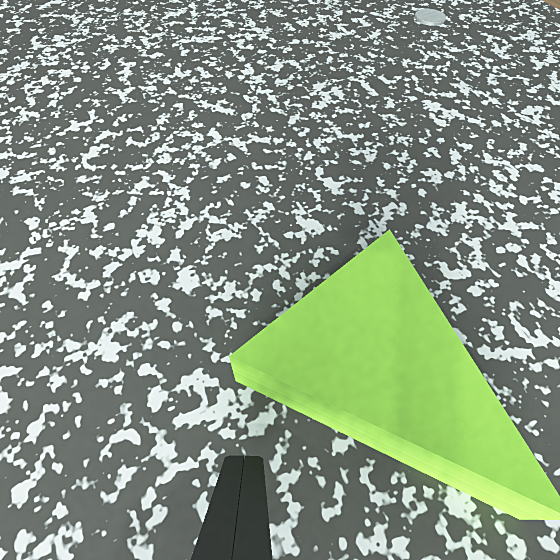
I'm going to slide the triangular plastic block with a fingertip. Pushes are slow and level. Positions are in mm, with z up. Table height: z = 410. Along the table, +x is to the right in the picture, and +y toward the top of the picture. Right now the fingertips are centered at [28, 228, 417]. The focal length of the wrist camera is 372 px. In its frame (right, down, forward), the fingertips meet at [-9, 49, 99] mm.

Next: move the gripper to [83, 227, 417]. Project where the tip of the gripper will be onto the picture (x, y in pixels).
[453, 467]

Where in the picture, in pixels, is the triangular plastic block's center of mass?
[377, 361]

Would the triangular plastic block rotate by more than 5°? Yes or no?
Yes
